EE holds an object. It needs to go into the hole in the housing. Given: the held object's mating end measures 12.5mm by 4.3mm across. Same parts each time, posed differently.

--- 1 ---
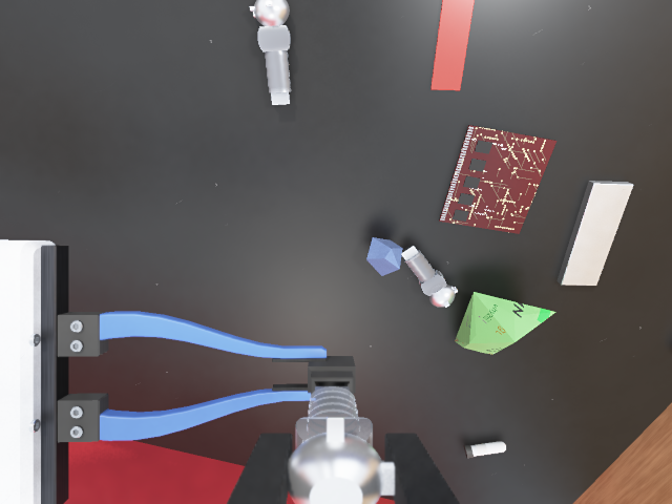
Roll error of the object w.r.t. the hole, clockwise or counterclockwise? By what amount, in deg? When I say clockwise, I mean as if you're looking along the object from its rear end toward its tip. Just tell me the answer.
0°
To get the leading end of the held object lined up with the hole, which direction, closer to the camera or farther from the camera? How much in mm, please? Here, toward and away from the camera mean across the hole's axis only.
0.0 mm
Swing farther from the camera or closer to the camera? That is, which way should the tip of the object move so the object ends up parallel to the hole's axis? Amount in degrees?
0°
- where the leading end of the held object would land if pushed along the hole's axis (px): (331, 388)

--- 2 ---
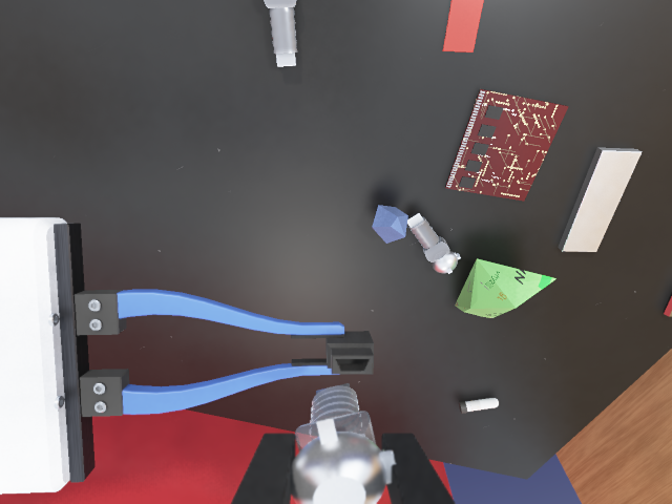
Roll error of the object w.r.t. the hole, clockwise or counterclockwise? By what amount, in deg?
counterclockwise, 13°
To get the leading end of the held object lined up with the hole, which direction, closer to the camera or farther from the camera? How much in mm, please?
closer, 5.6 mm
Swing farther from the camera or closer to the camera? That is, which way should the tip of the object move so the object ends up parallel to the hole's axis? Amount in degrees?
closer, 6°
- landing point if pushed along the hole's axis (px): (333, 382)

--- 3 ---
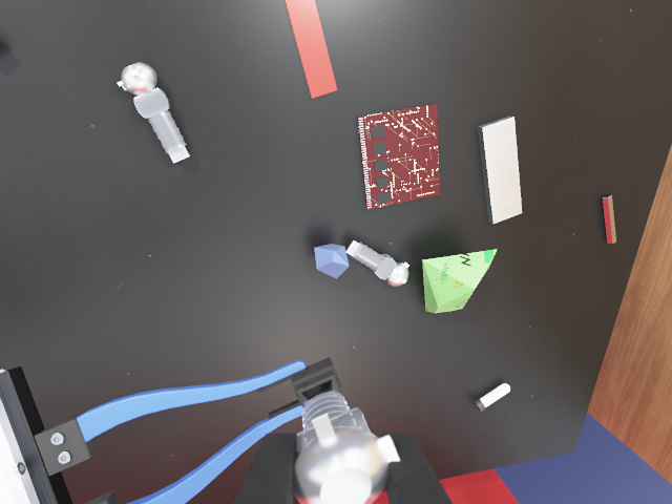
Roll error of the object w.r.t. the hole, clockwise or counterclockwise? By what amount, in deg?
0°
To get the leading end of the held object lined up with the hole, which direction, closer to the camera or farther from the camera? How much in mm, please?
farther, 0.1 mm
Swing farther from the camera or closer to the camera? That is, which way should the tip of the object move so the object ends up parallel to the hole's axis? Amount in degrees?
0°
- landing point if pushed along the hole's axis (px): (319, 391)

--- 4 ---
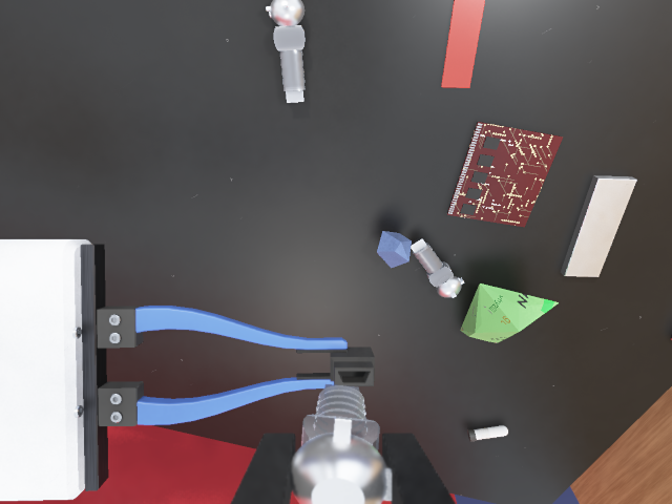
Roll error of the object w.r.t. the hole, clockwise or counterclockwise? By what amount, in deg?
clockwise, 4°
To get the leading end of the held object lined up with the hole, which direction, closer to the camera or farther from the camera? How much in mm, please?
farther, 1.6 mm
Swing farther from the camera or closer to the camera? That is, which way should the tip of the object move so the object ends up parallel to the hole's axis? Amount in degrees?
closer, 2°
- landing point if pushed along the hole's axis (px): (340, 375)

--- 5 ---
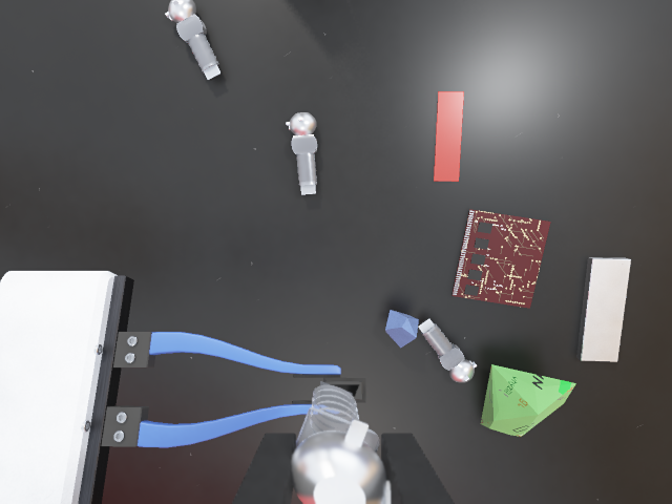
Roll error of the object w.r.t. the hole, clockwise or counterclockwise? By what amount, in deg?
clockwise, 21°
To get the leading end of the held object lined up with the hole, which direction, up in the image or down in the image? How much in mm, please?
down, 0.1 mm
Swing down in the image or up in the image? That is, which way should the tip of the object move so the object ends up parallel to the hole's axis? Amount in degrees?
down, 17°
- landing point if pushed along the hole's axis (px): (337, 390)

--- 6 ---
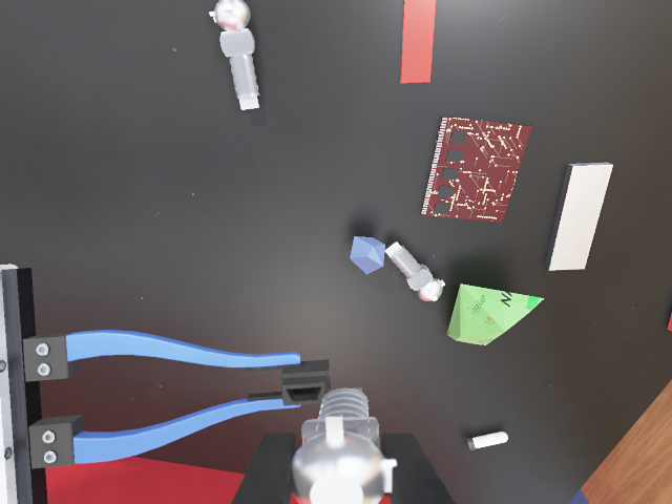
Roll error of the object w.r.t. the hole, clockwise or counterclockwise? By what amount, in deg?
0°
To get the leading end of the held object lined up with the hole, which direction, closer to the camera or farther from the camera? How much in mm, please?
farther, 0.9 mm
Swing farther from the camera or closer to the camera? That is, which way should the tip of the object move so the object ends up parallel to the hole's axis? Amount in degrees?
closer, 1°
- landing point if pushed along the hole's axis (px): (345, 392)

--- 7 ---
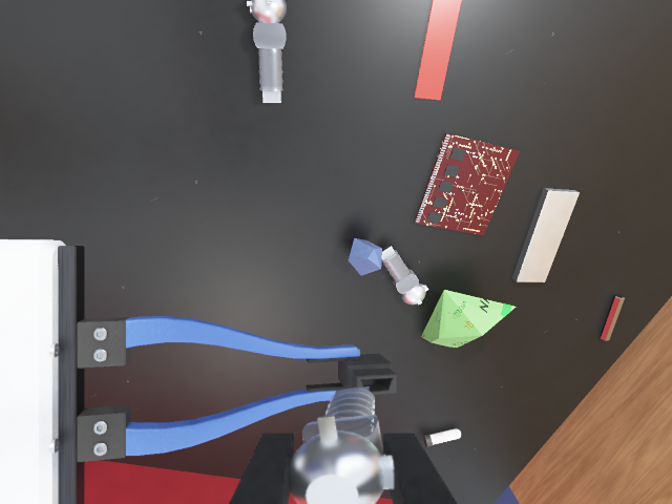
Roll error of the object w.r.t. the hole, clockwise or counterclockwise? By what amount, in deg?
counterclockwise, 10°
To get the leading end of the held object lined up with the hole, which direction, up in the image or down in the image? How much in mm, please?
up, 0.2 mm
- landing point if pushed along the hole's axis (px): (349, 387)

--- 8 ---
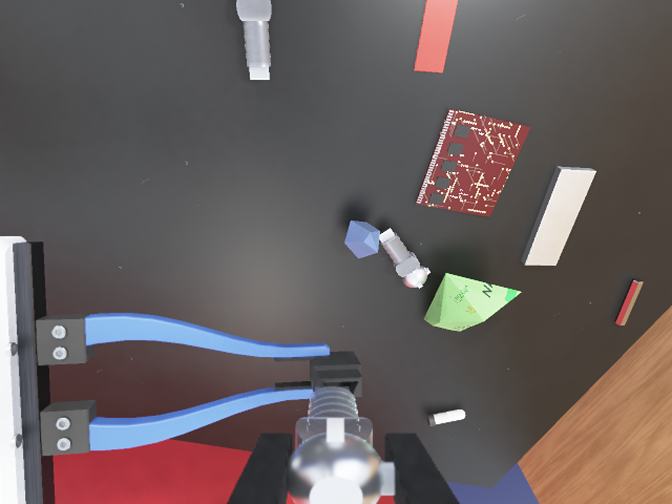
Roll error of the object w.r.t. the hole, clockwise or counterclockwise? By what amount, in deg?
0°
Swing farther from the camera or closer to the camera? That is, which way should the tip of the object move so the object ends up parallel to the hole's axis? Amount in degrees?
closer, 6°
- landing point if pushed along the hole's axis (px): (331, 389)
